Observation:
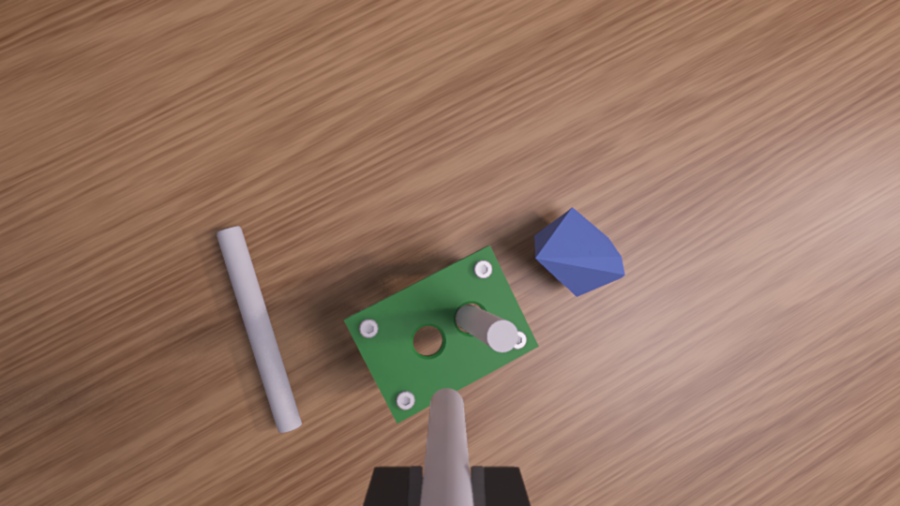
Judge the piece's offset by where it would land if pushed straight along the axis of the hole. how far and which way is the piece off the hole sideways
1.9 mm left
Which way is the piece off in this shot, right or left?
It's off to the left.
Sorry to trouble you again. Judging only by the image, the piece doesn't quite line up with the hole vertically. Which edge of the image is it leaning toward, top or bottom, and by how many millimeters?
Bottom, 8.6 mm
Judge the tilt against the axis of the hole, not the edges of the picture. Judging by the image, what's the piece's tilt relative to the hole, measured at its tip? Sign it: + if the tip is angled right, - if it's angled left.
10.0°
